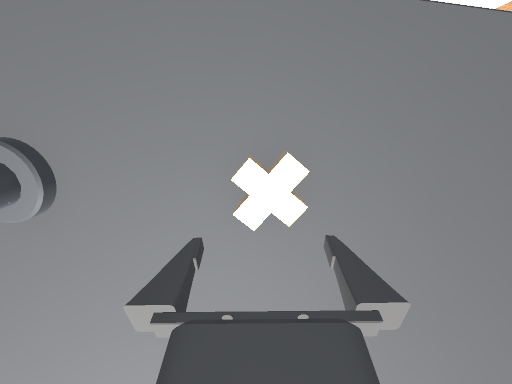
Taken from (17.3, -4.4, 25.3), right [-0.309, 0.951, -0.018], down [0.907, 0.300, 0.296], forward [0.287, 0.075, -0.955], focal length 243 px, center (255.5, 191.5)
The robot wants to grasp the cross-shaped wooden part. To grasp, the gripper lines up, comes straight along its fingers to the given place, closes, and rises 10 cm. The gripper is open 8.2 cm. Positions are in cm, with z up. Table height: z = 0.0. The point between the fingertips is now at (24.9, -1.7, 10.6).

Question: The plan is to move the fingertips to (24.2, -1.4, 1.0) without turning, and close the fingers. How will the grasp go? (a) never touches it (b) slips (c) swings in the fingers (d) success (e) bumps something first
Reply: d

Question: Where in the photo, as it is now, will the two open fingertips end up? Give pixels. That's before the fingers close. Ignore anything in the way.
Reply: (227, 192) and (306, 190)

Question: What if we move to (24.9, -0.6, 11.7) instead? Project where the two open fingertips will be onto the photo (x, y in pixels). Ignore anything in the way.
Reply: (215, 256) and (344, 254)

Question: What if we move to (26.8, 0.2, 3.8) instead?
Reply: (232, 229) and (317, 228)

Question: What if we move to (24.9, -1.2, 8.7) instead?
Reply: (215, 231) and (324, 229)

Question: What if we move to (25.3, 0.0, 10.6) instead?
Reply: (225, 253) and (345, 251)

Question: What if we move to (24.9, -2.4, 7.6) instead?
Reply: (202, 221) and (305, 219)

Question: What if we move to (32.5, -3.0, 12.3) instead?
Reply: (153, 341) and (270, 340)

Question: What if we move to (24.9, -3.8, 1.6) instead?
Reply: (202, 193) and (282, 191)

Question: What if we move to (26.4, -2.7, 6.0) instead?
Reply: (199, 227) and (293, 226)
